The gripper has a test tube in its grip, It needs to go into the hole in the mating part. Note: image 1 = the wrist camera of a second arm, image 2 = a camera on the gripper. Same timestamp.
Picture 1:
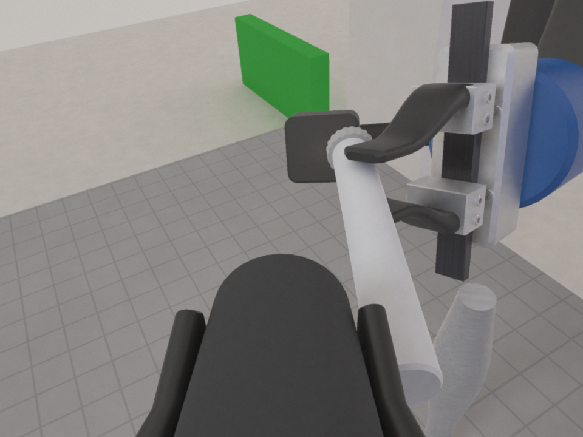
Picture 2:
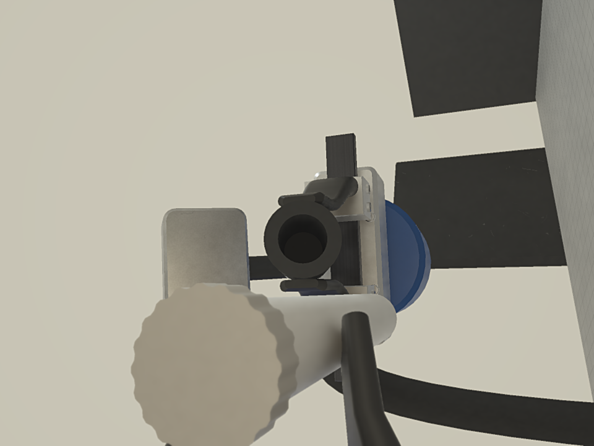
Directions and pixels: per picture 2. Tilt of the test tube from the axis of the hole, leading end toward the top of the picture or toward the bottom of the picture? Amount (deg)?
Up, 0.5°
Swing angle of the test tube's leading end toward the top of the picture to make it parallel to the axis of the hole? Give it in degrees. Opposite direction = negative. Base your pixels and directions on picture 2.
-0.5
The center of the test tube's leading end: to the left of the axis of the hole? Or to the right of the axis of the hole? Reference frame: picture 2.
Right
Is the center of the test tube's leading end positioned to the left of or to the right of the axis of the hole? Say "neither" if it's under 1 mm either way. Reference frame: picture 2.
Right
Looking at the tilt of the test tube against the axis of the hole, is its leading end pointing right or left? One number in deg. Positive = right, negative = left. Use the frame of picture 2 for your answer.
18.0
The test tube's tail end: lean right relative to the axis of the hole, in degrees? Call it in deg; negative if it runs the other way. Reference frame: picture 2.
-18.0
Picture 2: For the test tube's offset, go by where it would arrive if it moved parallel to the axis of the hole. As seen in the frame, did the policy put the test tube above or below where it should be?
Below
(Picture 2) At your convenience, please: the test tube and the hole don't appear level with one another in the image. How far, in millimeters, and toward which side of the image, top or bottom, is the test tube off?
Toward the bottom, 24.5 mm
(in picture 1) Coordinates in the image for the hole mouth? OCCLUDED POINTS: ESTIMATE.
[281, 317]
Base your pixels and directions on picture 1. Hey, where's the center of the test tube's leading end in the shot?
[409, 388]
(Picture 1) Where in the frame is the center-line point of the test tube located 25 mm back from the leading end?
[386, 297]
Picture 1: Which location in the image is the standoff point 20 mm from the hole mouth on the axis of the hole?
[282, 269]
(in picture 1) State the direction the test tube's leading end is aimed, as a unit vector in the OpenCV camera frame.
[0.01, 0.60, -0.80]
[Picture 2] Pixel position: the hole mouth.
[302, 238]
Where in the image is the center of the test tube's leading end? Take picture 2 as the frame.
[373, 317]
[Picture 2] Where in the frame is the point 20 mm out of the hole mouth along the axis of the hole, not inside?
[302, 230]
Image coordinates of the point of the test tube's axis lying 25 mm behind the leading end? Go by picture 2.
[355, 323]
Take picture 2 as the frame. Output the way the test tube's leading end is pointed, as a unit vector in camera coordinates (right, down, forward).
[0.34, 0.14, 0.93]
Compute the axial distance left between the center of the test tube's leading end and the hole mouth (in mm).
4.7 mm
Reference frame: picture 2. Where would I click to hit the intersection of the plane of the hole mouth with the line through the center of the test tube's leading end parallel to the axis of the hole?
[371, 317]
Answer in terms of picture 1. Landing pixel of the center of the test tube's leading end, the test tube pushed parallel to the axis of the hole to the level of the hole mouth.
[415, 404]
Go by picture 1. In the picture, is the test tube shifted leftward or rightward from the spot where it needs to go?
It's shifted rightward.
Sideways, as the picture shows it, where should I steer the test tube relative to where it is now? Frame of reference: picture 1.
Further left
